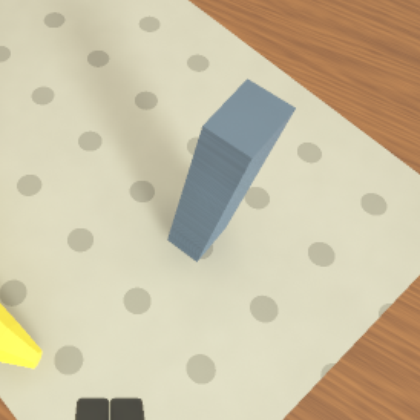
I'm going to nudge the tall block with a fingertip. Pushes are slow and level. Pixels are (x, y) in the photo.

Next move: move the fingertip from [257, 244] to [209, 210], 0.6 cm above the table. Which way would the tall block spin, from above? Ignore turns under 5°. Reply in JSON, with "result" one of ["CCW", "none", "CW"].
{"result": "CCW"}
